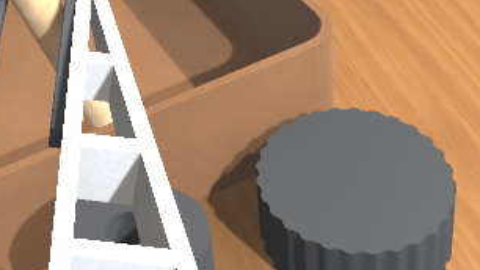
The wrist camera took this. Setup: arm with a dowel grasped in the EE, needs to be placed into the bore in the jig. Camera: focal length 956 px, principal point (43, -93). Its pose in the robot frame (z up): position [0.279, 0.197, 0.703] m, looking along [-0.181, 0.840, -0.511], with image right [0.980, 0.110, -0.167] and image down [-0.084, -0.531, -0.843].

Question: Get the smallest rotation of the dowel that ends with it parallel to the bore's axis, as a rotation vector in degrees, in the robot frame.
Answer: [-1, 17, 0]

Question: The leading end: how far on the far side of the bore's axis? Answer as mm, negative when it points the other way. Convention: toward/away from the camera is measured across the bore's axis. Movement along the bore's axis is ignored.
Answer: 0.5

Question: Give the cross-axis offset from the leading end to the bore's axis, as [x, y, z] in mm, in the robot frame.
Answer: [0.1, -0.5, 0.0]

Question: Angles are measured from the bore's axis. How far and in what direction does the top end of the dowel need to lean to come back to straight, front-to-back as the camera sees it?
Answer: 2° toward the camera

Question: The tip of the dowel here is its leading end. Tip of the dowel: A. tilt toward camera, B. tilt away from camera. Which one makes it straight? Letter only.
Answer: B

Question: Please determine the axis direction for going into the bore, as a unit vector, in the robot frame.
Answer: [0.00, 0.00, -1.00]

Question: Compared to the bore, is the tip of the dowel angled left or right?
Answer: Right.

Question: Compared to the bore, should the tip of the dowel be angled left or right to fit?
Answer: Left.
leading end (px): (105, 114)
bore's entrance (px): (126, 229)
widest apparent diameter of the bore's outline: 44 px
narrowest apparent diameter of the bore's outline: 35 px
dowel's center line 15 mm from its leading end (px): (71, 59)
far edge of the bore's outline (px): (123, 212)
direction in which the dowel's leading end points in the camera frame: [0.45, 0.77, 0.45]
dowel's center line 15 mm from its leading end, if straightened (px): (94, 54)
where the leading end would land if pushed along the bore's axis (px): (126, 227)
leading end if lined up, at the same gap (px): (105, 116)
